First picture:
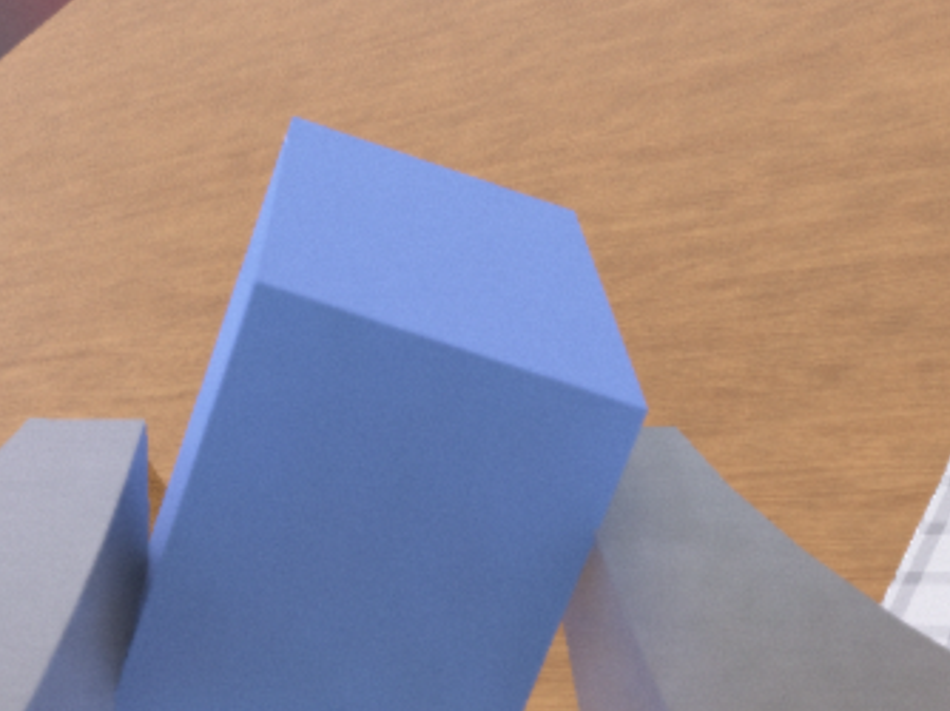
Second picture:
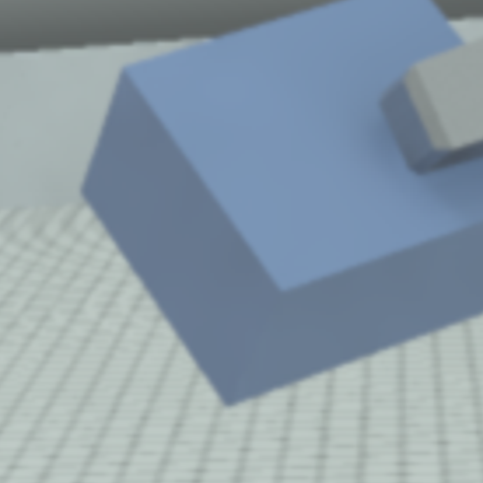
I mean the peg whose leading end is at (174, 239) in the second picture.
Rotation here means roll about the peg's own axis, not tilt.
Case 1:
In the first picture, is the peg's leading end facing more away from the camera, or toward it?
away

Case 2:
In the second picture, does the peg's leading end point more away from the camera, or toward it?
toward

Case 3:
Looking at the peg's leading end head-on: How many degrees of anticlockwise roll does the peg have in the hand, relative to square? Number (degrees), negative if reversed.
18
